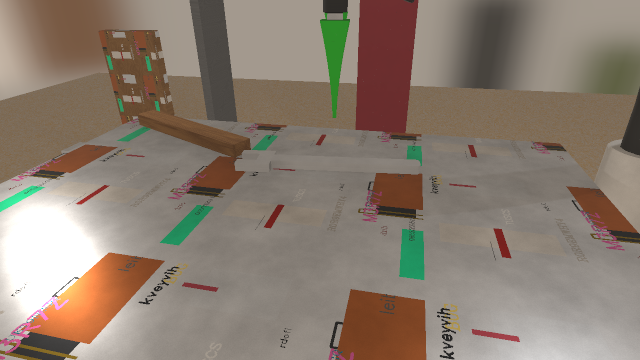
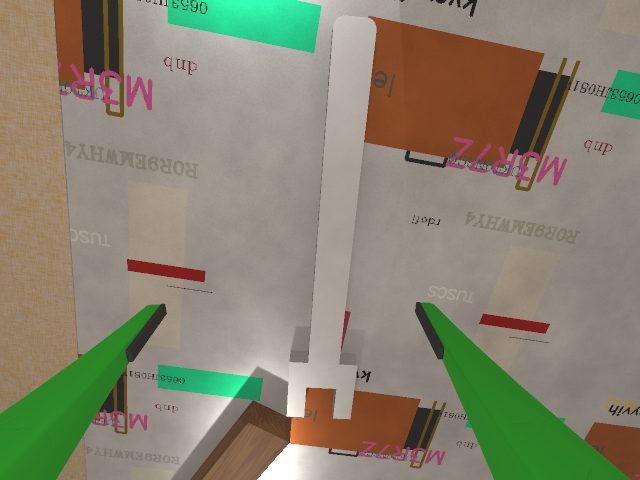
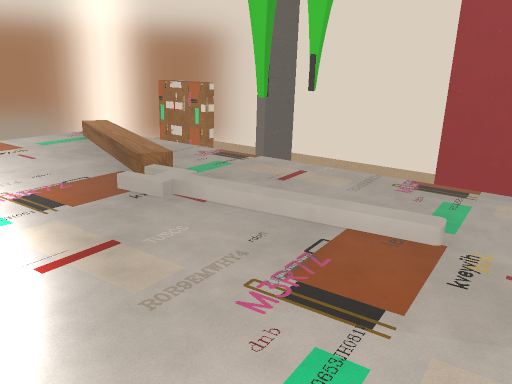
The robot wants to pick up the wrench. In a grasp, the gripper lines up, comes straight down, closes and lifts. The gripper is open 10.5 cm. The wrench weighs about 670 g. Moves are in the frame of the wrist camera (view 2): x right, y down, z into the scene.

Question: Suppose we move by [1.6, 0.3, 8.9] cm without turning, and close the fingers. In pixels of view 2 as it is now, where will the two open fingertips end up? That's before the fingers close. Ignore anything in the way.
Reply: [248, 287] and [404, 286]

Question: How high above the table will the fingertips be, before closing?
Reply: 0.5 cm

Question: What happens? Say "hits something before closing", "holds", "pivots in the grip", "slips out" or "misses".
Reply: holds

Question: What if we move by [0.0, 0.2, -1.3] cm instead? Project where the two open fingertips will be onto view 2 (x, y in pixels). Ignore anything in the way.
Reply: [152, 320] and [423, 318]

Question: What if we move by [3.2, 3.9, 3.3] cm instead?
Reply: [255, 372] and [459, 370]

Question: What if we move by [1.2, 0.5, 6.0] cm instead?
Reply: [230, 296] and [409, 295]

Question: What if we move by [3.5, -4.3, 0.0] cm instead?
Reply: [249, 205] and [497, 205]

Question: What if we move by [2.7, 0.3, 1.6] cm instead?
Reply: [238, 309] and [463, 307]

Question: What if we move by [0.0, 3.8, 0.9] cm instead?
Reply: [175, 390] and [409, 387]

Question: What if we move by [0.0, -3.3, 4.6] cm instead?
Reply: [202, 232] and [393, 232]
